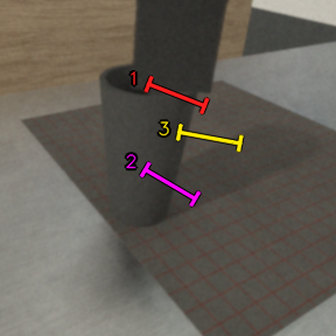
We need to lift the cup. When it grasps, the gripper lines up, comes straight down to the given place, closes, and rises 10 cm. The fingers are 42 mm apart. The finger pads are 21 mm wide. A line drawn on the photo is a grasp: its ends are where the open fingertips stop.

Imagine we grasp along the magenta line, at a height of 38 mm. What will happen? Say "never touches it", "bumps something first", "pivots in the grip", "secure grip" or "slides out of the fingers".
secure grip
